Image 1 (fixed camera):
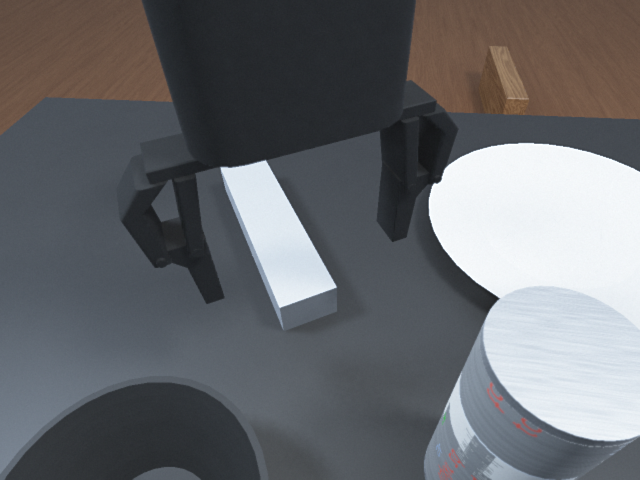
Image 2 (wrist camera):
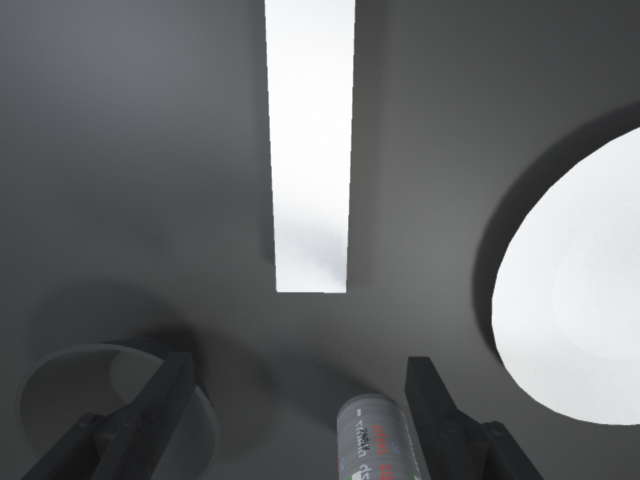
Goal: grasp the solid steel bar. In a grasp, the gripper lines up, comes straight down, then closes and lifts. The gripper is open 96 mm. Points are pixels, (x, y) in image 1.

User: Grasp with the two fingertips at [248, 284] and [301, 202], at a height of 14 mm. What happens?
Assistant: It slips out of the fingers as they lift.
